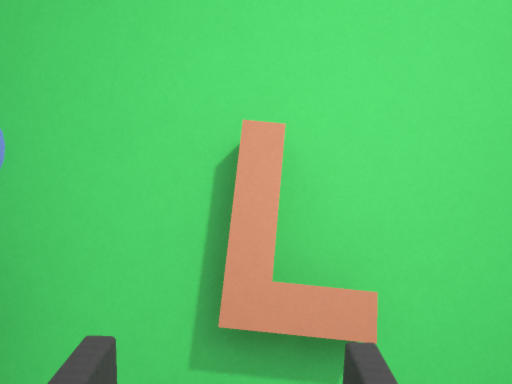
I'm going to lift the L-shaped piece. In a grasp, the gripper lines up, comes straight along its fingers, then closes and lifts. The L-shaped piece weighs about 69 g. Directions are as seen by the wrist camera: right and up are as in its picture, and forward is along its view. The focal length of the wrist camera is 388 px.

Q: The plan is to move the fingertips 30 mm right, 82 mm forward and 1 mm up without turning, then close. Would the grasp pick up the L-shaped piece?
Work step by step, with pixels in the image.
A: Open fingertips: (247, 281) and (368, 284)
Their height above the table: 20 mm
Way in: a finger hits the L-shaped piece at (243, 301).
Answer: No.

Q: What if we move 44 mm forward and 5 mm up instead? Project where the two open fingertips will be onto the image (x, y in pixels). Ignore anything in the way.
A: (161, 294) and (315, 298)

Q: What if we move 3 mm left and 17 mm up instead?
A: (106, 289) and (332, 295)

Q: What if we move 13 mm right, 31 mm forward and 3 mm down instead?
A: (191, 329) and (361, 333)

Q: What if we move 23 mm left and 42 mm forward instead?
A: (94, 309) and (250, 313)
